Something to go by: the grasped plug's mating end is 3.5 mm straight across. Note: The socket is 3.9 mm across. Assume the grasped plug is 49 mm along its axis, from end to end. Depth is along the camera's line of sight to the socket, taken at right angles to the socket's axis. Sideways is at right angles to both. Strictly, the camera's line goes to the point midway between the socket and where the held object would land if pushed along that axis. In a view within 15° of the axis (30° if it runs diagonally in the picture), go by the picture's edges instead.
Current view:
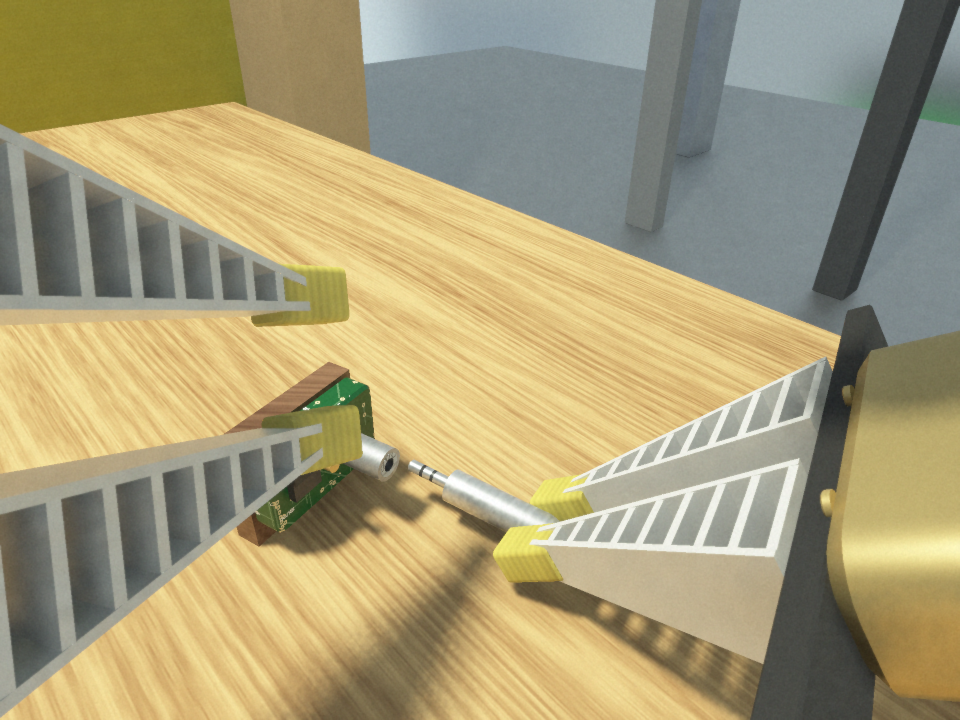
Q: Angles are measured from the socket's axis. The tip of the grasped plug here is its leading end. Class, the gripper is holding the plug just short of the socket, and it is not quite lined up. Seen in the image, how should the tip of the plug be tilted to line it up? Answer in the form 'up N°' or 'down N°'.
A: down 2°
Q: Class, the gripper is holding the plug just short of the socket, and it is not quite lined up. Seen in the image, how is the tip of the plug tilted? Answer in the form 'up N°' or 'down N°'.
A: up 2°
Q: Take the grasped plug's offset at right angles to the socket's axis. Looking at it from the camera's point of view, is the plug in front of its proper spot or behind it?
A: behind
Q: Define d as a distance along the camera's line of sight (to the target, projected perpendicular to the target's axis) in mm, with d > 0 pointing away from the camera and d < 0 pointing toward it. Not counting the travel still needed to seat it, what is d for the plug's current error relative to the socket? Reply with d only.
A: 10.9
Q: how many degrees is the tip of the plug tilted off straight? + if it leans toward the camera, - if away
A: +2°
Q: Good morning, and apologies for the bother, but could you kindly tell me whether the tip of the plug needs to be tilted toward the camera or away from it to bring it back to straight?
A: Away
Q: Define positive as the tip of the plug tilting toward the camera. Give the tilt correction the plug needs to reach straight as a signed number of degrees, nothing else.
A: -2
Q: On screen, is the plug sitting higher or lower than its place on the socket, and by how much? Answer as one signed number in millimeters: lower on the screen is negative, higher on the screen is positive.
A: +2.4 mm
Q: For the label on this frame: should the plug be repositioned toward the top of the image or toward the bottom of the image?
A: Bottom
